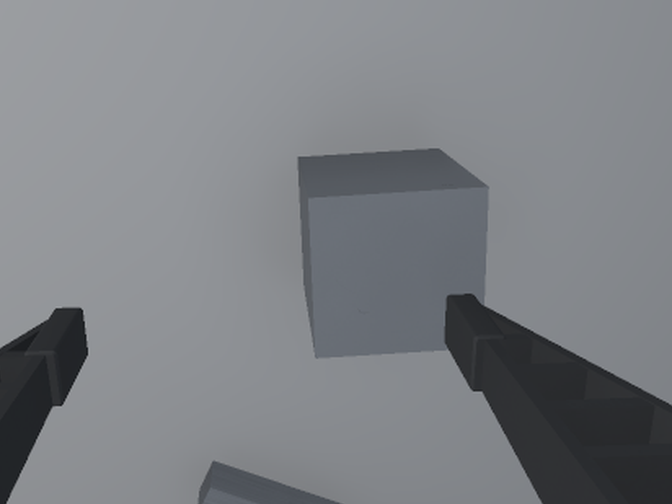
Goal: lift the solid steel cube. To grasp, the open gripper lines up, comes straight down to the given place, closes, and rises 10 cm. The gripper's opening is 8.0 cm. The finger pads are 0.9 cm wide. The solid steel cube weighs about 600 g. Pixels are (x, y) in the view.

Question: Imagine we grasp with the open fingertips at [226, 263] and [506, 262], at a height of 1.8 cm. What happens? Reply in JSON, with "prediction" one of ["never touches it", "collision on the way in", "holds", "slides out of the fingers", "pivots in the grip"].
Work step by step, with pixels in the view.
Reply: Way in: clear.
The fingers overlap it by 2.4 cm from their tips.
Width at the pads: 4.2 cm
Once gripped, the pads press on it head-on.
Weight: about 600 g
Center of mass: [382, 244], 0.7 cm horizontally from the middle of where it's gripped
The pads can hold that.
Answer: {"prediction": "holds"}
